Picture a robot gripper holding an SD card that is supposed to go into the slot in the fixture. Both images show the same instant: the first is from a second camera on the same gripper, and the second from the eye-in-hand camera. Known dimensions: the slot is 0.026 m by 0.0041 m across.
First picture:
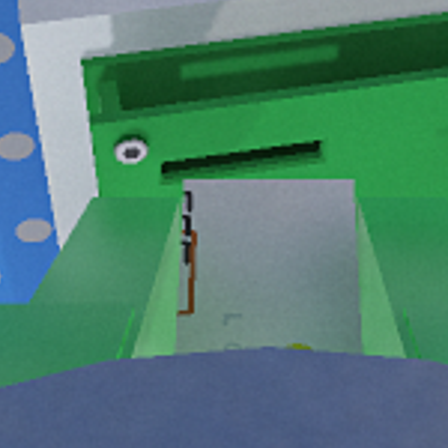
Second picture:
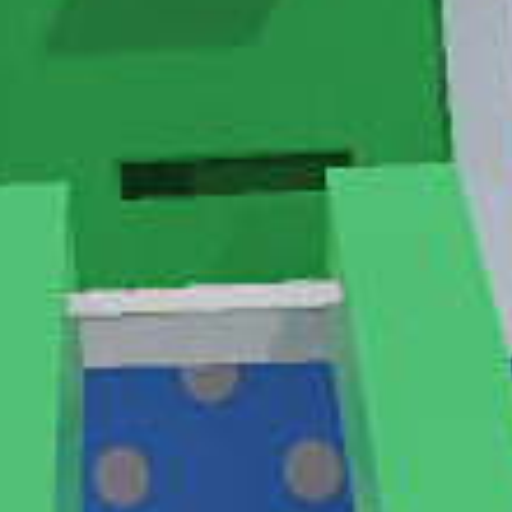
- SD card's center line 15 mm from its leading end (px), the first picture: (268, 267)
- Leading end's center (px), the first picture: (268, 183)
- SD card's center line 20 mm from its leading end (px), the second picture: (203, 300)
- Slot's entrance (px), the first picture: (243, 162)
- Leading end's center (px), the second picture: (204, 303)
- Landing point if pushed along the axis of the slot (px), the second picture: (234, 298)
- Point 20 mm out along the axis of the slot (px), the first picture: (268, 258)
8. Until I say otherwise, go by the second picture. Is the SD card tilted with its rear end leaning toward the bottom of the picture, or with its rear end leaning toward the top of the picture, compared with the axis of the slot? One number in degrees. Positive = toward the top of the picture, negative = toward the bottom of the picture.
3
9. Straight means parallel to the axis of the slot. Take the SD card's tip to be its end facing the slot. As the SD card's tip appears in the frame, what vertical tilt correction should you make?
Tip tilted up
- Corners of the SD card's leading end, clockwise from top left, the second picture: (85, 298), (322, 287), (323, 308), (86, 319)
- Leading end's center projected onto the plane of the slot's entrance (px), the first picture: (246, 101)
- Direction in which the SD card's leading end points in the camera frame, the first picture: [0.00, -0.77, 0.63]
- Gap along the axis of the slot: 17.1 mm
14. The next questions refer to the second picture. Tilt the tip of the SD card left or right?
Right
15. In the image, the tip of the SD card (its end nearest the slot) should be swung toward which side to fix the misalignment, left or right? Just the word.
right
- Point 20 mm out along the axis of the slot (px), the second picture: (196, 170)
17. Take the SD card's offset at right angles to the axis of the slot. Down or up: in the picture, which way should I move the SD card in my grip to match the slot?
up
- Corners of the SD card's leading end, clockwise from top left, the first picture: (184, 178), (353, 178), (352, 188), (184, 188)
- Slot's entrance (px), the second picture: (232, 175)
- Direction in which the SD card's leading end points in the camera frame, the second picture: [0.08, 0.22, 0.97]
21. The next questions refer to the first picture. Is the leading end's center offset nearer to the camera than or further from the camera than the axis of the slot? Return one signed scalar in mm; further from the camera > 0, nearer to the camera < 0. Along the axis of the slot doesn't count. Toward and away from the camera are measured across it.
-12.9
